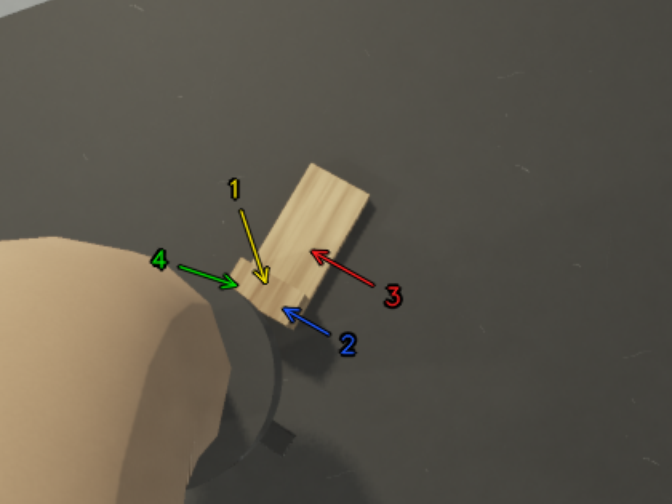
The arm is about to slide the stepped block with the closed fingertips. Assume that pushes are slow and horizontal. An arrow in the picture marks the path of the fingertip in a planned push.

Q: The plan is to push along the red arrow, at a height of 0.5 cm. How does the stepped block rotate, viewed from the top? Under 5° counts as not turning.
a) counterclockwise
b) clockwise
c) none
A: a
